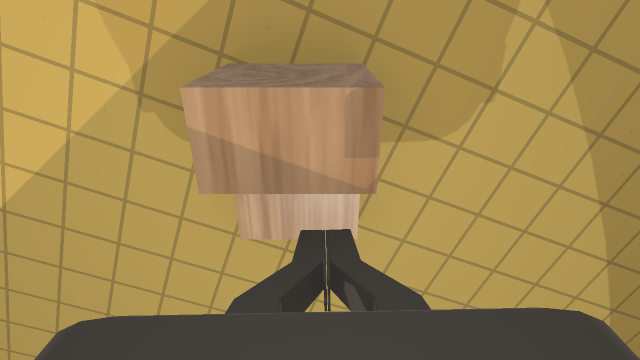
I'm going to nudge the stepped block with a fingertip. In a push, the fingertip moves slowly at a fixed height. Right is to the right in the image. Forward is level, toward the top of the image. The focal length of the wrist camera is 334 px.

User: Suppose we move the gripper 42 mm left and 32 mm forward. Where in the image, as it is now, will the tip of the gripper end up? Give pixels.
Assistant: (201, 166)

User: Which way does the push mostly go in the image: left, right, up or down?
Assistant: left

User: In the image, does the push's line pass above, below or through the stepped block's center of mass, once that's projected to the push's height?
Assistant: Below it

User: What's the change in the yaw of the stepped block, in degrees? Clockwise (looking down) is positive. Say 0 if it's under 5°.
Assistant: 14

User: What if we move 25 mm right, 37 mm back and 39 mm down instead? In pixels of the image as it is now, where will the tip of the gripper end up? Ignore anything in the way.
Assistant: (370, 255)

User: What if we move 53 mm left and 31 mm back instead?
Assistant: (200, 304)

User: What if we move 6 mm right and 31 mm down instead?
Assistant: (337, 203)

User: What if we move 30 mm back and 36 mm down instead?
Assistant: (324, 248)
